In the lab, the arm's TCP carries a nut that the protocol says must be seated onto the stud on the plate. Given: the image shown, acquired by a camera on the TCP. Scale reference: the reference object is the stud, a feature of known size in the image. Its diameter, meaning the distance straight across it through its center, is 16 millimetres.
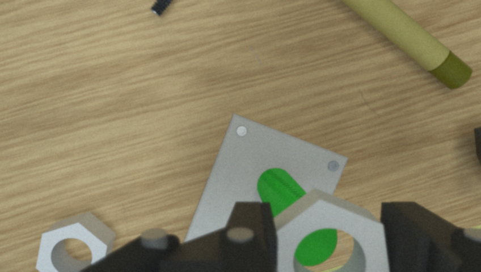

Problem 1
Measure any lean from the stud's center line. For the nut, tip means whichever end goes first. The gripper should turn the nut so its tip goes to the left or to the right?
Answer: So the tip goes to the left.
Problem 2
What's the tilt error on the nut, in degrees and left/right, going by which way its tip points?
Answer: 10° right
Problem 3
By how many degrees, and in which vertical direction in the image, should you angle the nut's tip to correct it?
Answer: 4° up
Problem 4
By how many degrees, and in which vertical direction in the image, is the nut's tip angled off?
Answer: 4° down
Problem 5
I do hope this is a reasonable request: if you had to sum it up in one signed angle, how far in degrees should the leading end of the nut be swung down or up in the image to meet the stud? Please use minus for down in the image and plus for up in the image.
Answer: +4°
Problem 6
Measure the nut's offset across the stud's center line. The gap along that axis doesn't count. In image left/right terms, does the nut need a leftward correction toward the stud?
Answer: Yes
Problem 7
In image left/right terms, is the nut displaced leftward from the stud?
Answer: No
